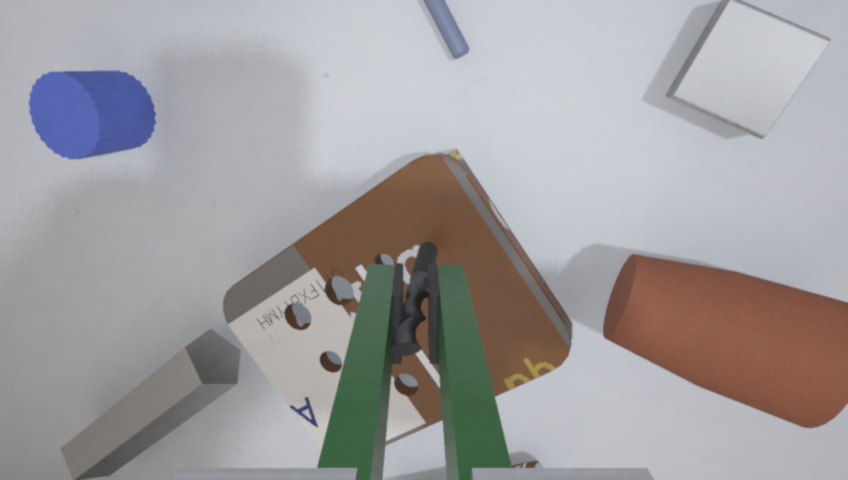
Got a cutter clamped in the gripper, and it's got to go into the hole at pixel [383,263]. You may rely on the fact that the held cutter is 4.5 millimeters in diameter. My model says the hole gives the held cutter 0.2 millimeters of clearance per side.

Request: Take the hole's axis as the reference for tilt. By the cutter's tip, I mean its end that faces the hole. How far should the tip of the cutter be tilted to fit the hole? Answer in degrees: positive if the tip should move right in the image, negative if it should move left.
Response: +11°

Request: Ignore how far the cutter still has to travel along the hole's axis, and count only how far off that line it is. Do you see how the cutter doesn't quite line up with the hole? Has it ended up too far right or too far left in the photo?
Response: It's ended up too far right.

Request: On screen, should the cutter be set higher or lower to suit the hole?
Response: lower

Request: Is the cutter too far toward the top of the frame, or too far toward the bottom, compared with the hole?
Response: Too far toward the top

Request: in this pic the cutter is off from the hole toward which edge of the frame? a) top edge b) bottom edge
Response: a

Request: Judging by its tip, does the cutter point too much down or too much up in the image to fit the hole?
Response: down

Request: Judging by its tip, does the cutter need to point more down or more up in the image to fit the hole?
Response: up
